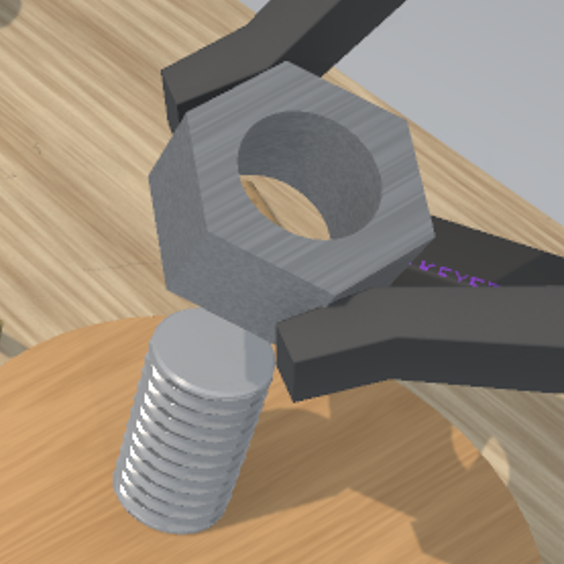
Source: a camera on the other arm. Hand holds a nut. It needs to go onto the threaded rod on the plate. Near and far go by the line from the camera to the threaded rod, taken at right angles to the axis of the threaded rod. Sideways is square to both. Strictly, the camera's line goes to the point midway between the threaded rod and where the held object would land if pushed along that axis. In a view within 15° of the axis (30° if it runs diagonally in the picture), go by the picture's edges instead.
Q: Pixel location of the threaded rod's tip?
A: (214, 348)
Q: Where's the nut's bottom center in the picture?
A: (263, 235)
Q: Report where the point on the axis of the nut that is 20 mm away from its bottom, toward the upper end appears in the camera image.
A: (308, 175)
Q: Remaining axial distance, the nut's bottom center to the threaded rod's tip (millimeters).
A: 32.4 mm
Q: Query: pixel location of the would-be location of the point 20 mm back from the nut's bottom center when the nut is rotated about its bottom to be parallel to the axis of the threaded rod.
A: (291, 146)
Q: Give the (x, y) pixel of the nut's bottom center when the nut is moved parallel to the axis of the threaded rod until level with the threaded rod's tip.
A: (222, 363)
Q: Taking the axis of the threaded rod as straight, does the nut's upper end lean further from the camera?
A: No
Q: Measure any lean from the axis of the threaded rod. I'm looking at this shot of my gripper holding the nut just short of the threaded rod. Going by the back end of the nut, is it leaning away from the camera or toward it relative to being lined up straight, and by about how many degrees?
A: Toward the camera, 15°
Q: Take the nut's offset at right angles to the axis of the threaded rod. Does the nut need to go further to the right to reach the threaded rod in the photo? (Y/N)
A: N
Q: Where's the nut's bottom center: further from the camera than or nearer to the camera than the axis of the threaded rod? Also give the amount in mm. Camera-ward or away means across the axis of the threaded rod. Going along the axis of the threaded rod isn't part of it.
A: Nearer, 3.2 mm
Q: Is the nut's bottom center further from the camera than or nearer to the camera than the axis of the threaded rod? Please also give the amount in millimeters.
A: Nearer, 3.2 mm
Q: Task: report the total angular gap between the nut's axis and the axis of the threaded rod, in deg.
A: 19 deg
